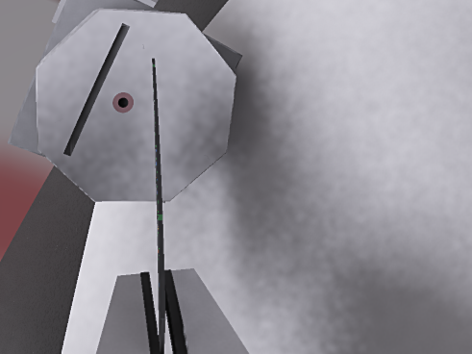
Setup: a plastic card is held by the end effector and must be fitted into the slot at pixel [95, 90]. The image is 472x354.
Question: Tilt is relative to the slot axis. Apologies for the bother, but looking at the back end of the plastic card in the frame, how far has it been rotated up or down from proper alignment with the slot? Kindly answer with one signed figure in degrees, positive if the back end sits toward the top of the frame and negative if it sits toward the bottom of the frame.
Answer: -24°

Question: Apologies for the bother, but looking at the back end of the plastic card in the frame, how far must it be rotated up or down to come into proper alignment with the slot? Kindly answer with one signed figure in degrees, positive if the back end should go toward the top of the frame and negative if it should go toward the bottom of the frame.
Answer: +24°

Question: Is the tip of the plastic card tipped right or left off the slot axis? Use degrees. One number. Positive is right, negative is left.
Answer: 8

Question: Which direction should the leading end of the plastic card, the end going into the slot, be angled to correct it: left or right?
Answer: left

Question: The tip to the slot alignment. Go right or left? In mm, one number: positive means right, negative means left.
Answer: -19.3

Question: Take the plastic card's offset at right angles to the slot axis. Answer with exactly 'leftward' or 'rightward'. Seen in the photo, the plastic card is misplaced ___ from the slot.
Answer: rightward

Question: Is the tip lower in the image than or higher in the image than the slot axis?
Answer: lower

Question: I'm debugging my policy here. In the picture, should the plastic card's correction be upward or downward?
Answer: Upward

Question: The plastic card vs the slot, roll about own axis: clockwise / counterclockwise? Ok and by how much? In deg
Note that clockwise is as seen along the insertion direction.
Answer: counterclockwise, 30°

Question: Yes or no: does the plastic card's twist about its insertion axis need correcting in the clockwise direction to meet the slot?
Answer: Yes
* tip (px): [155, 125]
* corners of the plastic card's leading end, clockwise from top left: [152, 61], [155, 61], [158, 177], [155, 177]
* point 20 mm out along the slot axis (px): [99, 100]
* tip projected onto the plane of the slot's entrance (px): [144, 112]
